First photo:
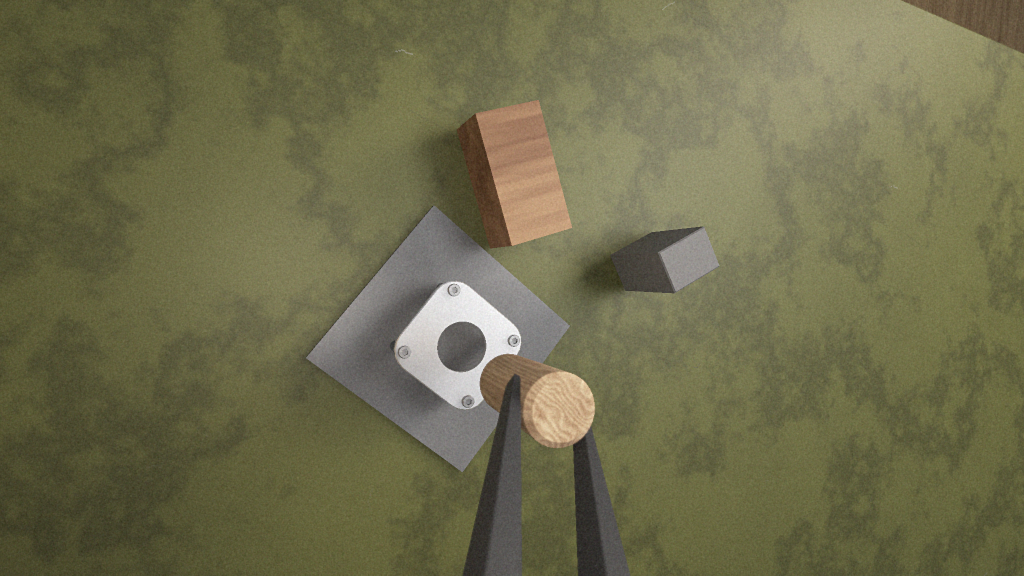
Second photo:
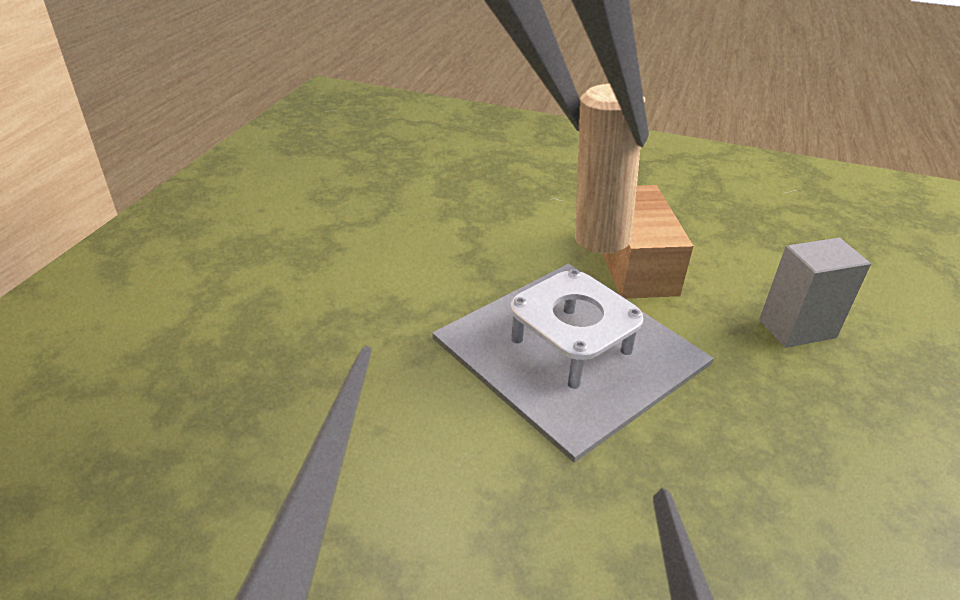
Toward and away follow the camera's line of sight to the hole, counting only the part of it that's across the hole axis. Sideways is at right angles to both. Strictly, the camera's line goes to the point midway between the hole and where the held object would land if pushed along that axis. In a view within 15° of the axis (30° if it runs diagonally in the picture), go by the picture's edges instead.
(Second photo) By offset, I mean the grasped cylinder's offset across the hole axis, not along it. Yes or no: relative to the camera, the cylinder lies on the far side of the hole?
No

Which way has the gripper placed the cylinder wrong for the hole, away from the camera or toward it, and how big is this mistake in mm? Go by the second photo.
Toward the camera, 7.8 mm.

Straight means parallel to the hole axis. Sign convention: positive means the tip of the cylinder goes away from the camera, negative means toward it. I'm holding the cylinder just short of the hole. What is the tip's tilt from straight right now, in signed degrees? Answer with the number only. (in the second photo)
-2

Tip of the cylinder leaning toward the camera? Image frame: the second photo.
Yes

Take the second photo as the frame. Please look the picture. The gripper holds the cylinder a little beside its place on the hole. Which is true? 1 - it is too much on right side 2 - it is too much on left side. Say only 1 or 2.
1

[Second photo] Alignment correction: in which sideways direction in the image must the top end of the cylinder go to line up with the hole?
Right

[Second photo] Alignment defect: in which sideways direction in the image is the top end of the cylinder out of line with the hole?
Left

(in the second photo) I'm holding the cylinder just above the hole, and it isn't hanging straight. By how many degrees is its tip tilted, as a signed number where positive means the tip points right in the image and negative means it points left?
5°
